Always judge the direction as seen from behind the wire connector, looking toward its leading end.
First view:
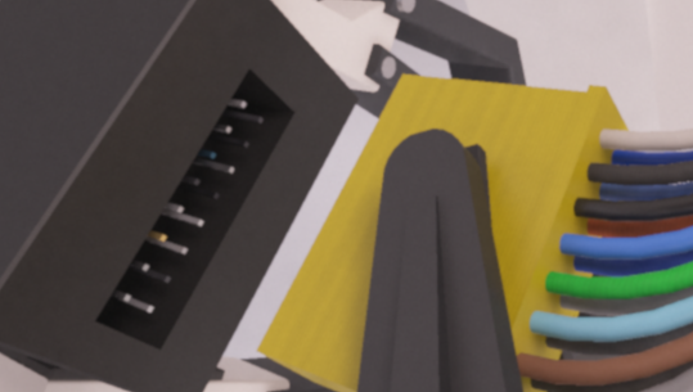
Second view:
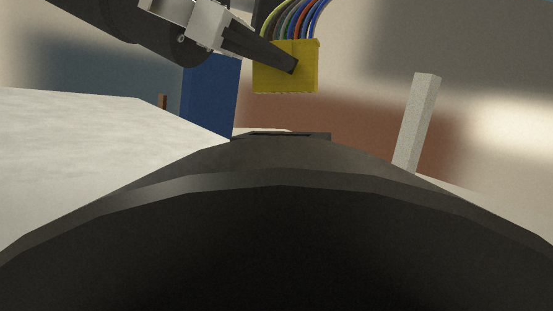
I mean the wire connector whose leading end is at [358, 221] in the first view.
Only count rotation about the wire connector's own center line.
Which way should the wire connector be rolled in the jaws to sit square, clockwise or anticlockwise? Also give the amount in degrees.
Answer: Anticlockwise, 4°
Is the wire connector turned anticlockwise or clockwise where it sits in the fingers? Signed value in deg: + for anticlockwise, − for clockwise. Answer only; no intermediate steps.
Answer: -4
